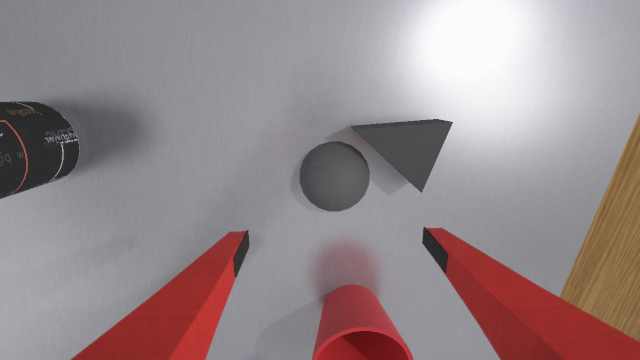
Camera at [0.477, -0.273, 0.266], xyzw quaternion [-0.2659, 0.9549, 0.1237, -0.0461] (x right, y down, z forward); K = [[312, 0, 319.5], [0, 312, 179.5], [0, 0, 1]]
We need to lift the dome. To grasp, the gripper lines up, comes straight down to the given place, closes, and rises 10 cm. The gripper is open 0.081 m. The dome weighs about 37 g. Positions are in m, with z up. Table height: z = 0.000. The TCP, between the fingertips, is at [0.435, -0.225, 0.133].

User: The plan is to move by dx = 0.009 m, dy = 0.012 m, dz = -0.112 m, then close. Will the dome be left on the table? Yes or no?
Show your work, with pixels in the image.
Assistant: Open fingertips: [259, 184] and [358, 182]
Their height above the table: 0.020 m
Way in: a finger hits the dome at [359, 180].
Answer: Yes

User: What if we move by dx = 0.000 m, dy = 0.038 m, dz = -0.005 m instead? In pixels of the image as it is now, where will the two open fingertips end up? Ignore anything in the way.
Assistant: [215, 293] and [375, 290]

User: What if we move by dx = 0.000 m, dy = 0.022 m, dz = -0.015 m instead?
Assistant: [235, 258] and [389, 255]

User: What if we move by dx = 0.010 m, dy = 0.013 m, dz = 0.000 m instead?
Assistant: [217, 250] and [389, 247]

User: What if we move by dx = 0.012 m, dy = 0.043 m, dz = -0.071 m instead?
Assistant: [225, 233] and [339, 230]

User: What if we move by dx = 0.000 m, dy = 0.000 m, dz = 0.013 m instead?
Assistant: [243, 251] and [432, 247]

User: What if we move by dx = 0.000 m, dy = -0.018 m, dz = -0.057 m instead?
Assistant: [280, 175] and [408, 173]

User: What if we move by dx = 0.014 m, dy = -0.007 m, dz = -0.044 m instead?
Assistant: [248, 185] and [385, 183]

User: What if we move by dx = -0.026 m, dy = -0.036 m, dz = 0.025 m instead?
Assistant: [342, 222] and [554, 219]
